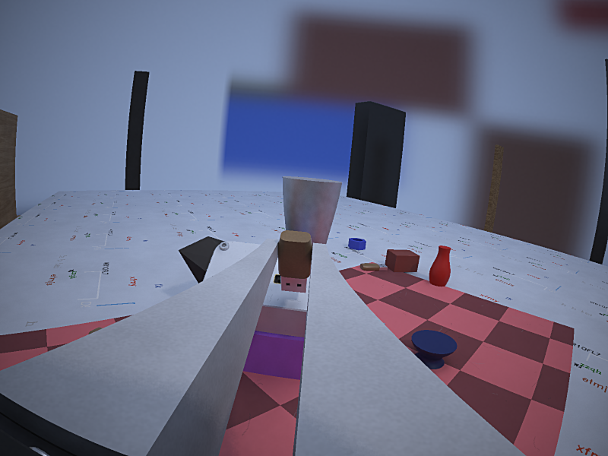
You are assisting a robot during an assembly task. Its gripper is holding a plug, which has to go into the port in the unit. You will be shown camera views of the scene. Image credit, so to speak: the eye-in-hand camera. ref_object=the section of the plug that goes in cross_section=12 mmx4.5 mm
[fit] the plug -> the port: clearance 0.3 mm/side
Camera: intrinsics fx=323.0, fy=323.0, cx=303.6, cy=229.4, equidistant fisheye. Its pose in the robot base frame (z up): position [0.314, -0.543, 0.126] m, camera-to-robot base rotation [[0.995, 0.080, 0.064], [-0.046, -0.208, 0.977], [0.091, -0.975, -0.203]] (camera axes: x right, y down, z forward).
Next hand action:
Swing the plug's tail end 5° toward the viewer, pivoting on its tip. Turn it 2° clockwise, as seen from its tail end. Move the plug 3.5 mm to the left and 9.8 mm away from the viewer. Then slide it straight in.
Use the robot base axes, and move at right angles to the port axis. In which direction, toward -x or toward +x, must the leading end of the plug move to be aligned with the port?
-x
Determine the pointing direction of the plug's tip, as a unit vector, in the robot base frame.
[0.06, 0.50, -0.86]
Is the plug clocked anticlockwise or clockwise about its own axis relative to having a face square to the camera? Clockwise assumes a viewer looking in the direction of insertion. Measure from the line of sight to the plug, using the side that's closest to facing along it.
Clockwise
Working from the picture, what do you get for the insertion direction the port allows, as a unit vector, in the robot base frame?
[0.08, 0.58, -0.81]
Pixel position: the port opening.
(286, 280)
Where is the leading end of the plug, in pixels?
(293, 288)
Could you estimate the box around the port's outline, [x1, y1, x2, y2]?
[273, 274, 299, 285]
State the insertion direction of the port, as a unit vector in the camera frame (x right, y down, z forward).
[-0.02, 0.67, 0.74]
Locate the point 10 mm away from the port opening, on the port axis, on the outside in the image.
(286, 268)
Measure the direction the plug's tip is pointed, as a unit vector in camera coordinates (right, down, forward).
[-0.04, 0.74, 0.67]
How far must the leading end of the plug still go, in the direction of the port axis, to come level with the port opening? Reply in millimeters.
7.4 mm
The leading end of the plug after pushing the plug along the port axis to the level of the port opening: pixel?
(294, 296)
